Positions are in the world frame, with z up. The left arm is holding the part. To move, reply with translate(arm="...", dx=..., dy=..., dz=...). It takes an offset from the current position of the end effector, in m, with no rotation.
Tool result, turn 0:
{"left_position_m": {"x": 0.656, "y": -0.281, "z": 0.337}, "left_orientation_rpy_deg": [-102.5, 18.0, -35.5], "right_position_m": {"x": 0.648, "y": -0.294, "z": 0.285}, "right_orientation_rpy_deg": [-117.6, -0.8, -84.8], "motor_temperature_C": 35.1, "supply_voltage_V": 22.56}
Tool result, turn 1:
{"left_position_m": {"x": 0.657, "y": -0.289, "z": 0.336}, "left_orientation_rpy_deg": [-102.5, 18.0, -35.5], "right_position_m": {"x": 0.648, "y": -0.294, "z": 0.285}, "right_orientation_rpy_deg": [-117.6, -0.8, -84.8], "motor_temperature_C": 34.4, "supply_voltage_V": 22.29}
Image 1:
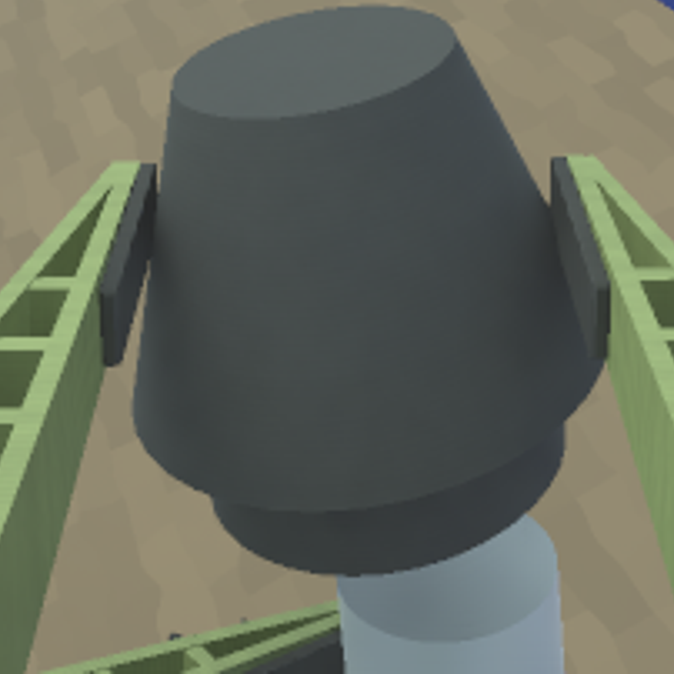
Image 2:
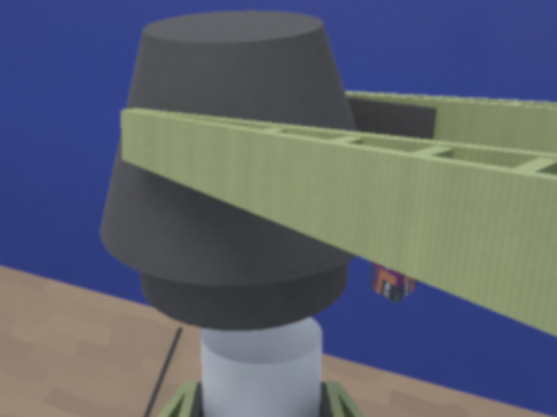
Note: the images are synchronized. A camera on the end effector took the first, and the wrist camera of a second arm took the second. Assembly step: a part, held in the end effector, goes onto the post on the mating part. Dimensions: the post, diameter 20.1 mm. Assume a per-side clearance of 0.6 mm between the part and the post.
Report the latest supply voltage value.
22.29 V
